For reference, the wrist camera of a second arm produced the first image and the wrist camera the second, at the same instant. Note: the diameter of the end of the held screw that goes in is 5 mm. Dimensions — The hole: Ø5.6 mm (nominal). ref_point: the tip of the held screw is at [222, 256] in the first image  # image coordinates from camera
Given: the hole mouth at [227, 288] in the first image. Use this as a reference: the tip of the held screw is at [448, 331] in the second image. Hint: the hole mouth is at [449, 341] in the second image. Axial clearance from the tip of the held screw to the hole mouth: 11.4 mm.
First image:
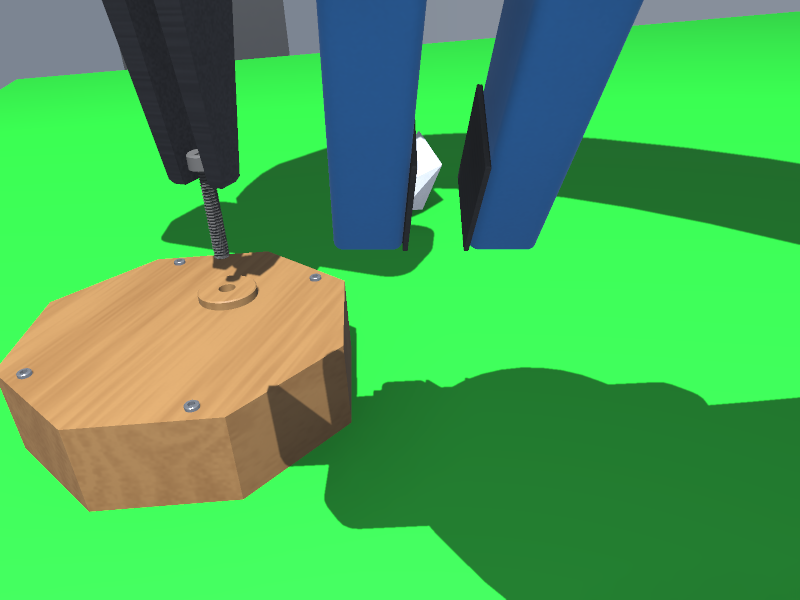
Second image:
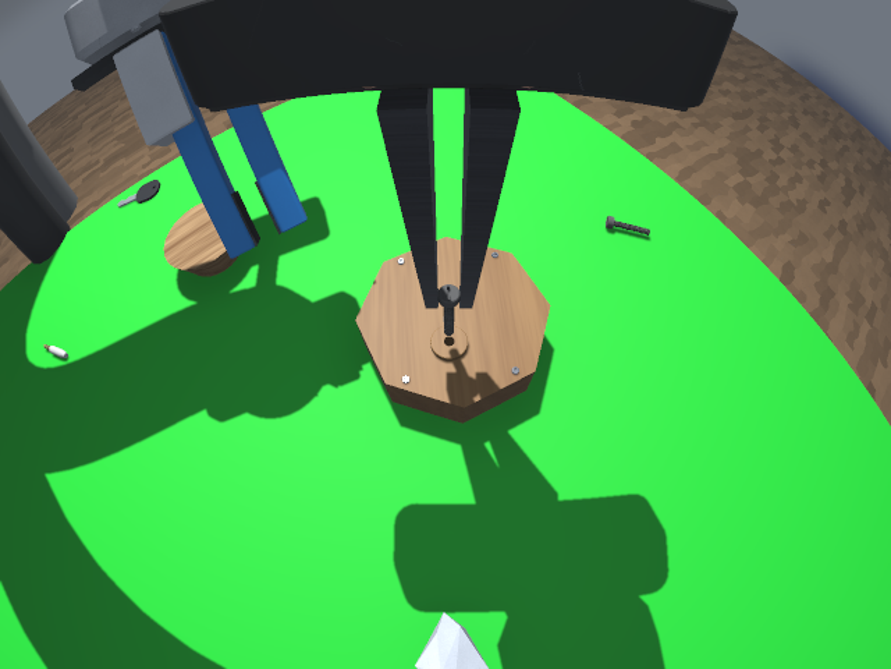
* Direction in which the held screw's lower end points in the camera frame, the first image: [0.05, 0.87, 0.49]
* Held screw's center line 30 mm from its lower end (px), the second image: [448, 298]
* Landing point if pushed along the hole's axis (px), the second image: [448, 342]
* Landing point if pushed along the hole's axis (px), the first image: [228, 287]
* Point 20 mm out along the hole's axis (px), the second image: [449, 322]
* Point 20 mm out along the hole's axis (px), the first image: [216, 232]
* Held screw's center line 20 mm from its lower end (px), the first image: [210, 197]
